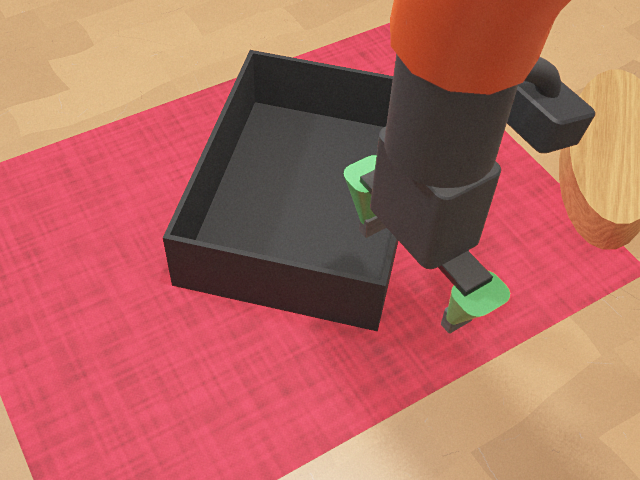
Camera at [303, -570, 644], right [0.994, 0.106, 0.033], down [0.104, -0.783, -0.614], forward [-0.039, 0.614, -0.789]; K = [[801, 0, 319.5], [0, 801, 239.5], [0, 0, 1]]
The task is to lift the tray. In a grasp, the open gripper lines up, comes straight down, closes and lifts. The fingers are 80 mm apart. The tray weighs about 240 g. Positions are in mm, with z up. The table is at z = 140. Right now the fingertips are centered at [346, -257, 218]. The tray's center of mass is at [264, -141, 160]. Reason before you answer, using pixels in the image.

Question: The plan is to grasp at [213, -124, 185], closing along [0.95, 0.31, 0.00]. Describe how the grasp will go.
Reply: Open fingertips: [198, 150] and [297, 138]
Their height above the table: 45 mm
Way in: clear.
The fingers overlap it by 14 mm from their tips.
Width at the pads: 13 mm
Once gripped, the pads press on it head-on.
Weight: about 240 g
Center of mass: [308, 187], 78 mm horizontally from the middle of where it's gripped
The pads can hold that.
Answer: It's held firmly, and lifts cleanly.
